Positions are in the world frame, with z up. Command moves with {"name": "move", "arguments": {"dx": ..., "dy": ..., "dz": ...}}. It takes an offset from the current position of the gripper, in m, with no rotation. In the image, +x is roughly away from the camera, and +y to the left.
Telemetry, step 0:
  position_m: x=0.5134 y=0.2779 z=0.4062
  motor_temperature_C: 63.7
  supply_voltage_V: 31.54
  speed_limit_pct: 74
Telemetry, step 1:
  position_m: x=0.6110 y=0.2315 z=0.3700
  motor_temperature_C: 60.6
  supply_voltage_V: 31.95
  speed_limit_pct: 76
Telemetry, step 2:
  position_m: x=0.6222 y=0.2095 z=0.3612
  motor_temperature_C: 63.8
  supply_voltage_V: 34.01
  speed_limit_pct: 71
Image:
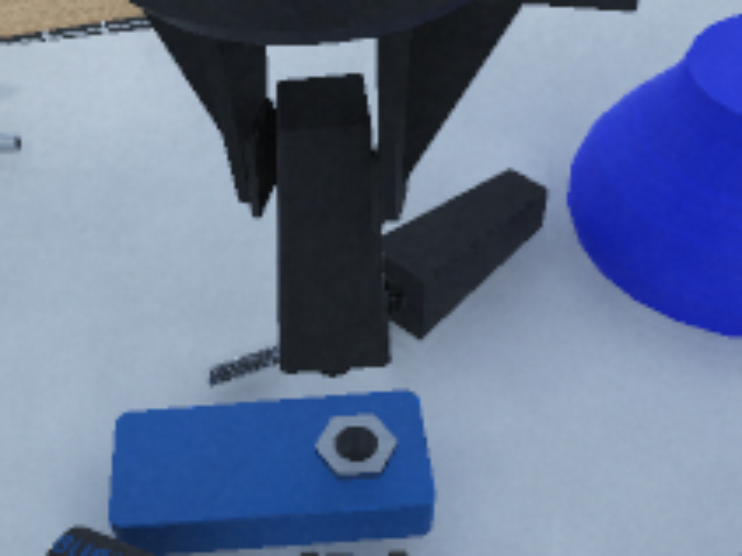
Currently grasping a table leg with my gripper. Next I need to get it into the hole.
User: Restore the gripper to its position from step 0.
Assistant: {"name": "move", "arguments": {"dx": -0.1088, "dy": 0.0684, "dz": 0.0450}}
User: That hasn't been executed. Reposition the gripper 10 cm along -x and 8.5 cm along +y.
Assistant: {"name": "move", "arguments": {"dx": -0.1000, "dy": 0.0850, "dz": 0.0000}}
